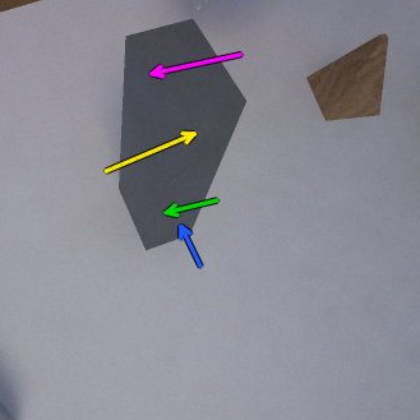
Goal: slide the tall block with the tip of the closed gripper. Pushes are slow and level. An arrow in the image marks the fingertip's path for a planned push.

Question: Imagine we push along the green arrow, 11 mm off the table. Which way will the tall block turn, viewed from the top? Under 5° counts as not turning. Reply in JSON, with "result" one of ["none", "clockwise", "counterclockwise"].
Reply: {"result": "clockwise"}
